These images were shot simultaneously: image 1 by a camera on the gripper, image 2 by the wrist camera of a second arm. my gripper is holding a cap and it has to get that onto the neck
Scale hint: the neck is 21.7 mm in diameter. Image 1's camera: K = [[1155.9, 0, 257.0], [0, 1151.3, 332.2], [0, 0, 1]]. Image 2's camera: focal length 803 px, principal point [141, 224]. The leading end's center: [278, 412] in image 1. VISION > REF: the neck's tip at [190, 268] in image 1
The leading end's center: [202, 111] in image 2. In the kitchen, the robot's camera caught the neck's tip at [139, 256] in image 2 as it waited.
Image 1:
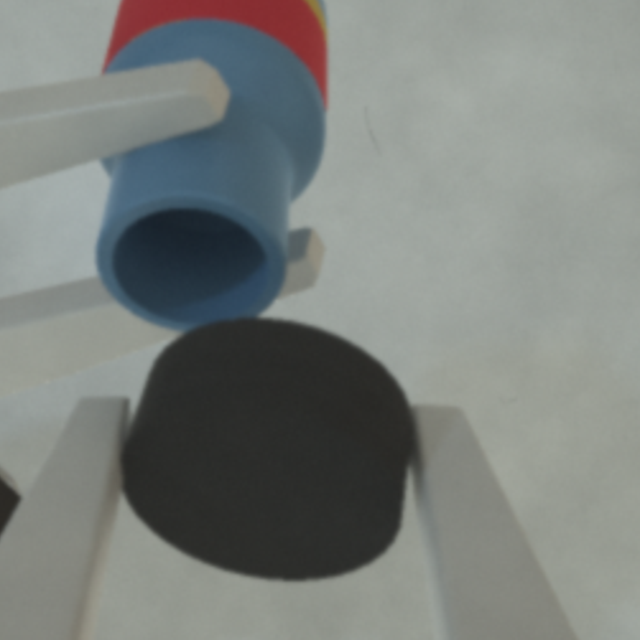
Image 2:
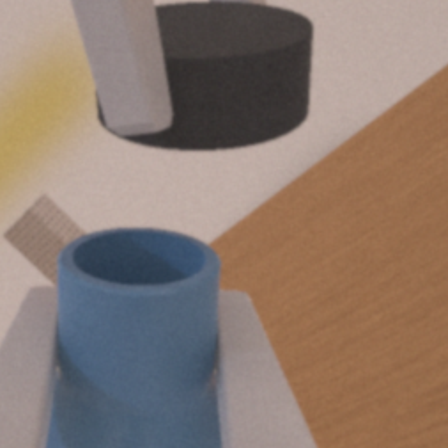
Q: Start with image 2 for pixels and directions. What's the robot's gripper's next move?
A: Tilt the cap's tail end 4° right and 7° away from the camera, pivoting on its leading end. Move the cap 8 mm left and 8 mm toward the camera. Then slide it straight on.
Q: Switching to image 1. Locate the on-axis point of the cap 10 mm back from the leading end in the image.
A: [260, 488]
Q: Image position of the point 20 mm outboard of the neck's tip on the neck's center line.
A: [172, 403]
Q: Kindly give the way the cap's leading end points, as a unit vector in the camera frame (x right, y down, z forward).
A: [0.18, -0.70, 0.69]
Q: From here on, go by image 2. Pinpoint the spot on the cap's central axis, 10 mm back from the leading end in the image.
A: [201, 36]
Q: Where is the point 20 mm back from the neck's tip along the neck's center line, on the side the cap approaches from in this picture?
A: [143, 106]
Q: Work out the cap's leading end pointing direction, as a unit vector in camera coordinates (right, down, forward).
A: [0.05, 0.88, 0.47]
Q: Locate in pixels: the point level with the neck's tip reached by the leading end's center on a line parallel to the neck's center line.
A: [195, 235]
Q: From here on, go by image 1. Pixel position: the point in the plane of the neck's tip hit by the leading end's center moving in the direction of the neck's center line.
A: [284, 293]
